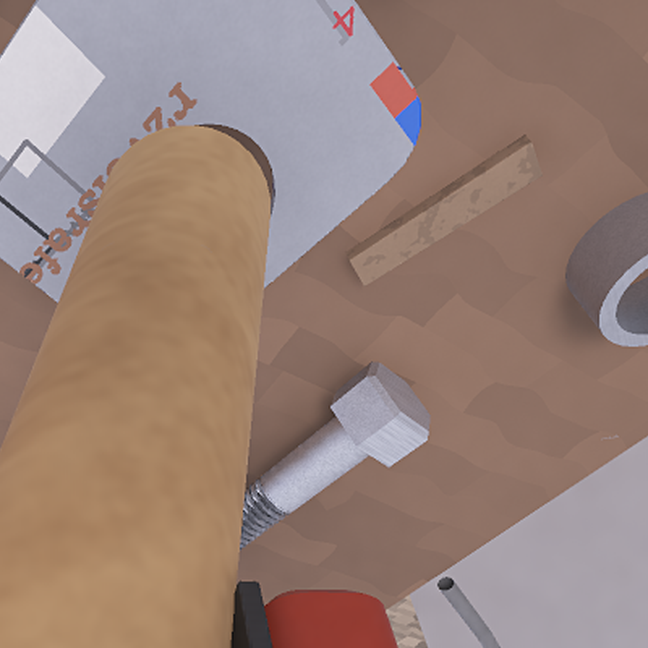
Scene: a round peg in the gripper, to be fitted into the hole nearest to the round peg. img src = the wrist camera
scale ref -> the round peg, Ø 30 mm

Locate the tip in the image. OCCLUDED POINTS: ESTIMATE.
(183, 218)
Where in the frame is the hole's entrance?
(196, 208)
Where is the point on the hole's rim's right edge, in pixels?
(274, 182)
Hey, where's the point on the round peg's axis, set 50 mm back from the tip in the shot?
(140, 395)
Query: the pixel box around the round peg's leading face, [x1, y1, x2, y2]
[100, 125, 270, 296]
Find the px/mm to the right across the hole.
5.3
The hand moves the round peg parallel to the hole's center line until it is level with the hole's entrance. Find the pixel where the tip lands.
(174, 176)
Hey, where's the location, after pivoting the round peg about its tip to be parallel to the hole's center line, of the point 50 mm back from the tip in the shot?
(218, 400)
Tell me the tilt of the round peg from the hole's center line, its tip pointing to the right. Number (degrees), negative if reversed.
11
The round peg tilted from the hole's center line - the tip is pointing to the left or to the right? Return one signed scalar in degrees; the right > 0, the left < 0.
11
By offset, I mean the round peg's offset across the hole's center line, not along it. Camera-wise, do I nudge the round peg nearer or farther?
farther
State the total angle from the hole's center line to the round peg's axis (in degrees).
12°
